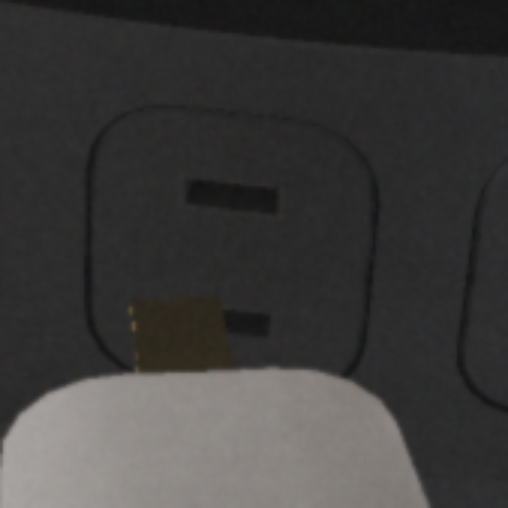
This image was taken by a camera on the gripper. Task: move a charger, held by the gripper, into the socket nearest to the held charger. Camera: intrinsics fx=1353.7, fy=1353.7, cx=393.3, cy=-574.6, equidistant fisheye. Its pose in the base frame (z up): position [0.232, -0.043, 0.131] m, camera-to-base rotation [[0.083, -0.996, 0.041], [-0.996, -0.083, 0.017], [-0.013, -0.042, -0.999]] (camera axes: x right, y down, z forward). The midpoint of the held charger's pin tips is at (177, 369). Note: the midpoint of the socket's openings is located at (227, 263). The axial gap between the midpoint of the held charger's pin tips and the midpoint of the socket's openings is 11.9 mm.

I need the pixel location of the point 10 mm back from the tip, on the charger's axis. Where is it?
(190, 453)

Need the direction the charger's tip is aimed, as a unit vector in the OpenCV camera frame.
[-0.22, 0.02, 0.98]

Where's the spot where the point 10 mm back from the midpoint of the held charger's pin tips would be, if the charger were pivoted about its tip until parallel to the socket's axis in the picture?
(154, 451)

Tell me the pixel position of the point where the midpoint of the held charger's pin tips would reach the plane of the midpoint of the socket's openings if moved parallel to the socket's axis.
(199, 285)

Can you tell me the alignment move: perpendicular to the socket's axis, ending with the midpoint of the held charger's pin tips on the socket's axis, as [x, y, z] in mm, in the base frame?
[2.6, -2.1, 0.0]

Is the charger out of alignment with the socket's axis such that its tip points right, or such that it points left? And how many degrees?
Left, 13°

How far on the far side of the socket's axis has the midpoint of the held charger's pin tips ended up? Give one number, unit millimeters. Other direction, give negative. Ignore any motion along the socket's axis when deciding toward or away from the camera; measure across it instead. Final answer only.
+2.9

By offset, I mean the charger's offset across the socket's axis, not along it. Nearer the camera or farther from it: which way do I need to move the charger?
Nearer the camera.

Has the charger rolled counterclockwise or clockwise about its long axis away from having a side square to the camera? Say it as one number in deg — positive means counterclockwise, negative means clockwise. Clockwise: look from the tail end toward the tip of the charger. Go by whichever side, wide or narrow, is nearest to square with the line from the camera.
-5
